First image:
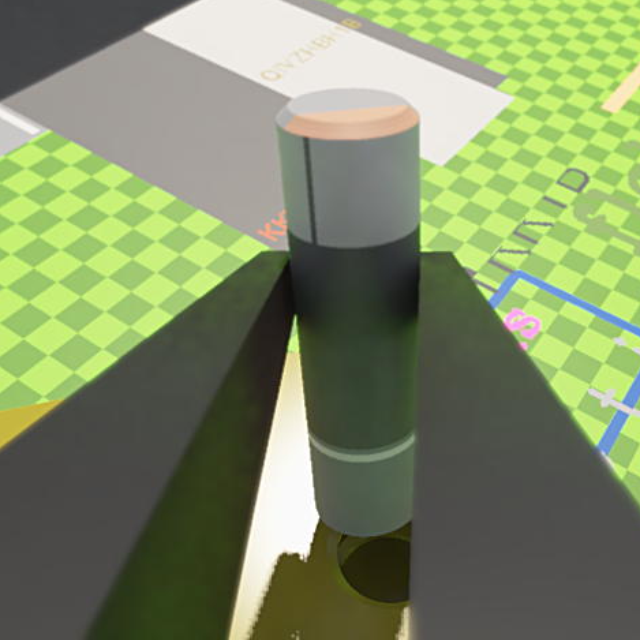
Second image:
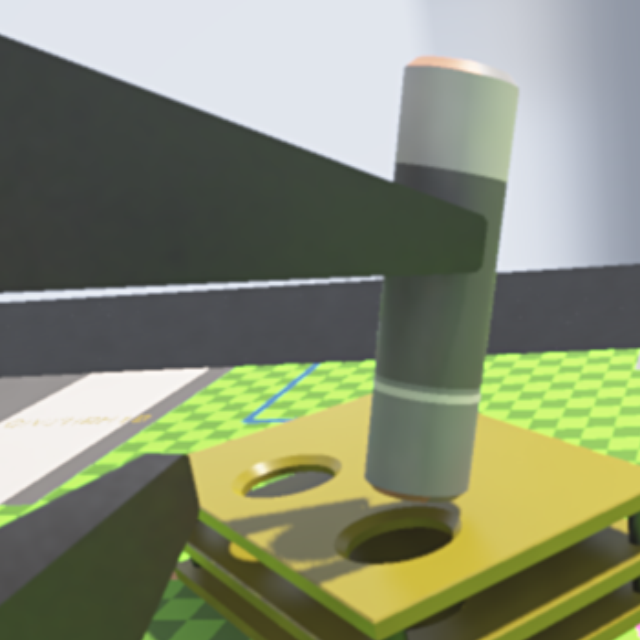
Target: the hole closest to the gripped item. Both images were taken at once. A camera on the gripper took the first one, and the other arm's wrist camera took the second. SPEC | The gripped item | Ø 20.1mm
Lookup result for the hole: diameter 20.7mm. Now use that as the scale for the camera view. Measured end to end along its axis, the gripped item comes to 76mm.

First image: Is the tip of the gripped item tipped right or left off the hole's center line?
right

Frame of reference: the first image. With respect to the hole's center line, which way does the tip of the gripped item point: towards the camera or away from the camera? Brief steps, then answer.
If it were straight, the gripped item would be seen about 28° from end-on
It's seen about 45° from end-on
Its rear end leans 45 - 28 = 17° away from the camera, so its tip points towards the camera
=> towards

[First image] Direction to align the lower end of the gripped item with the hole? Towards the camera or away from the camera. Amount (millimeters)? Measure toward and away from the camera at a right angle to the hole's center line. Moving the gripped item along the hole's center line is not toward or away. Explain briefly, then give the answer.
The first image: tip at [368, 502], hole at [391, 545]
The second image: tip at [416, 490], hole at [398, 533]
Let g be the gap along the axis, d the offset away from the first image's camera, and s the offset to the right in the first image
s ≈ -4.9 mm
In the first image it looks 7.3 mm out along the axis: 0.42 g + 0.91 d + 0.03 s = 7.3
In the second image it looks 7.6 mm out along the axis: 0.9 g + 0.06 d - 0.42 s = 7.6
Solving: g = 5.8 mm, d = 5.5 mm
=> towards, 5.5 mm
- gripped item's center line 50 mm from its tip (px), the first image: [356, 269]
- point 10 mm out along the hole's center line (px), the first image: [393, 521]
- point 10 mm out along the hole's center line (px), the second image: [389, 485]
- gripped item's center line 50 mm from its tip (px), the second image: [445, 224]
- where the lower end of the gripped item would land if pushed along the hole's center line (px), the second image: [420, 516]
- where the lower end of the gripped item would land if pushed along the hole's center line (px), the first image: [368, 516]

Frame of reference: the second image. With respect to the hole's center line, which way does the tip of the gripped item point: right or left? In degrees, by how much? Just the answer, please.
left, 16°

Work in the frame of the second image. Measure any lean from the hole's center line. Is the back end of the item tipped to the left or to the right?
right

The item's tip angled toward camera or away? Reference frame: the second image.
toward

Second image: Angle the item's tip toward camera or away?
away
